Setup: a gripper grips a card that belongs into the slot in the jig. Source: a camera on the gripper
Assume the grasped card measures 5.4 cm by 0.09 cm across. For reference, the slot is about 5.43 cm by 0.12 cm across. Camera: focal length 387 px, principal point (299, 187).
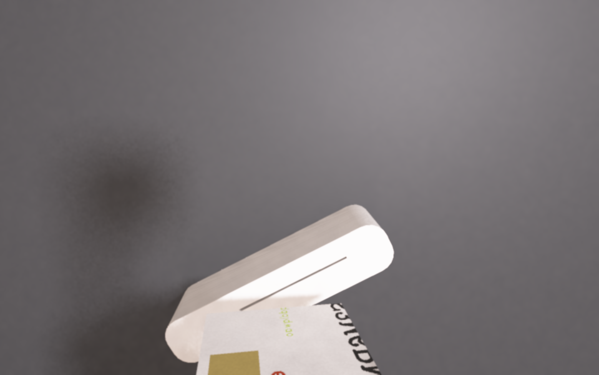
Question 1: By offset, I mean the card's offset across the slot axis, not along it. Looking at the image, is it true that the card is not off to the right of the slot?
Yes

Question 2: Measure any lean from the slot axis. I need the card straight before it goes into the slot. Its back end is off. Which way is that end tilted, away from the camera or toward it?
Toward the camera.

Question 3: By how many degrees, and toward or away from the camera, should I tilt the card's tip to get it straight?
2 degrees, toward the camera.

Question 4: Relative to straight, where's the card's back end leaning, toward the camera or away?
It's leaning toward the camera.

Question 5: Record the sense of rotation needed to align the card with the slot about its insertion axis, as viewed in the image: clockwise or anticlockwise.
anticlockwise

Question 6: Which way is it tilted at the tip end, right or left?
left

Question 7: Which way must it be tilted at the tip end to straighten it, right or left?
right

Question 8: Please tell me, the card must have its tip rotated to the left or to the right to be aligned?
To the right.

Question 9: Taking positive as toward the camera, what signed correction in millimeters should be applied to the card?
+1.2 mm

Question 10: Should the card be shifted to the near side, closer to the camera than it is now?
Yes
